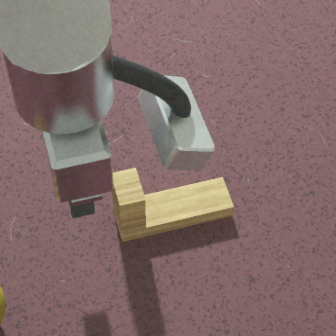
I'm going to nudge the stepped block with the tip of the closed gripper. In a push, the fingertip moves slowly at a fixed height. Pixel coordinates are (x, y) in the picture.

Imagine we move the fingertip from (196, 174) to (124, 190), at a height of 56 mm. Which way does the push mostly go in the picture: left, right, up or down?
left

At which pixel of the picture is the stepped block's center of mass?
(156, 206)

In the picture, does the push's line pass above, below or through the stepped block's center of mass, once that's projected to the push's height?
Through it

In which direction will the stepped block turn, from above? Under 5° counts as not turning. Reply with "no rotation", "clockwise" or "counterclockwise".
no rotation
